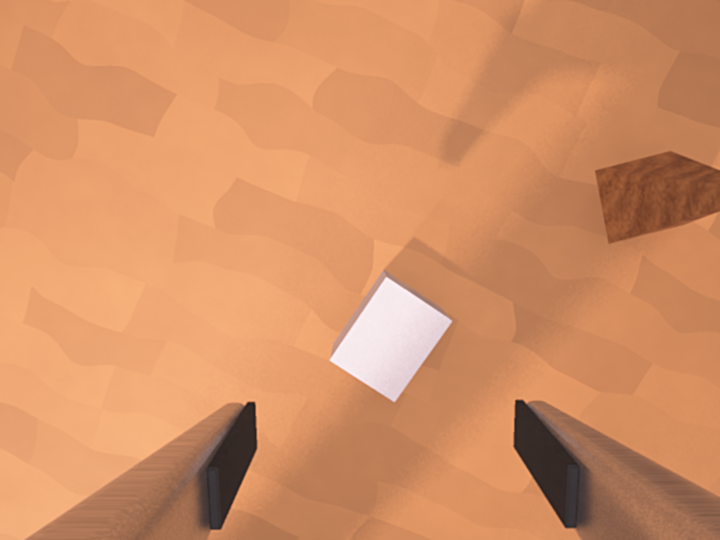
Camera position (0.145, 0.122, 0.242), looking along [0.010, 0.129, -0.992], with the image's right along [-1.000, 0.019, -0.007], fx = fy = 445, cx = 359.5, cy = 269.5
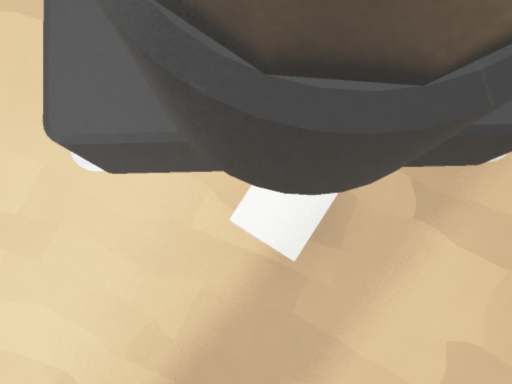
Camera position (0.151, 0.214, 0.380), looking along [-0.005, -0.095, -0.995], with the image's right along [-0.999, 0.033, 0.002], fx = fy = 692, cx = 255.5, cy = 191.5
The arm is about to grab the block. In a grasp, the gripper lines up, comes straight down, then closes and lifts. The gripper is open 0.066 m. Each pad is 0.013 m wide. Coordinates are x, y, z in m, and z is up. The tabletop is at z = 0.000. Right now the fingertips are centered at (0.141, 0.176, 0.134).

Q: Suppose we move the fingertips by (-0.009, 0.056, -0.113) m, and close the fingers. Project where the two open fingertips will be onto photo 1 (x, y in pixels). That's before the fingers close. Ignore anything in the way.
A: (331, 423) and (456, 422)

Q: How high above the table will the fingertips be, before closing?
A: 0.021 m

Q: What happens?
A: The fingers miss it, and close on air.
